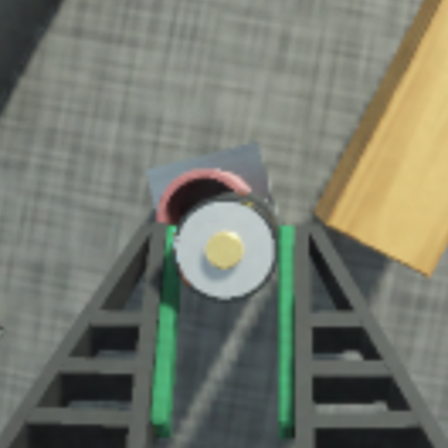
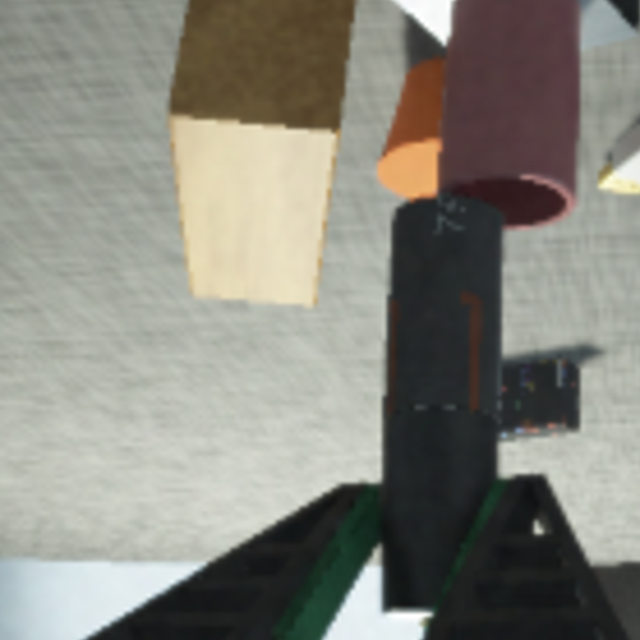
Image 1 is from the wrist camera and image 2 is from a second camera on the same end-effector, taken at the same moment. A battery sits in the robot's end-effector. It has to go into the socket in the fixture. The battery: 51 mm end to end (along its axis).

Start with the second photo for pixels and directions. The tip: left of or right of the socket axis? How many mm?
7.4 mm left
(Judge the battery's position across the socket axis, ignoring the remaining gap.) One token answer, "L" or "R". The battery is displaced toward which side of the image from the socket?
L
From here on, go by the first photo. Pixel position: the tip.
[241, 228]
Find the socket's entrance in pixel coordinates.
[204, 217]
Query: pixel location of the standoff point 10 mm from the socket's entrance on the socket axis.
[199, 220]
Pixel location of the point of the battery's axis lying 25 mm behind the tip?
[234, 237]
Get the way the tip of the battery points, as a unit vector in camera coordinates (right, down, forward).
[0.00, 0.01, 1.00]
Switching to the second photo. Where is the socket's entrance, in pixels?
[506, 203]
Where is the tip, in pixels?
[448, 215]
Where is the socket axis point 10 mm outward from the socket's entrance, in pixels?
[504, 276]
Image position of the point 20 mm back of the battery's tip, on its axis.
[442, 367]
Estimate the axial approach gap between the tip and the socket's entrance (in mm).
1.8
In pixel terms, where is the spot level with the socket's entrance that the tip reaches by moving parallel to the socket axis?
[449, 202]
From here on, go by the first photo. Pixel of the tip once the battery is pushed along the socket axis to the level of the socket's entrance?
[241, 228]
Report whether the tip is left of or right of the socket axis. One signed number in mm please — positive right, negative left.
7.1
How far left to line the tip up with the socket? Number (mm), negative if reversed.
7.1
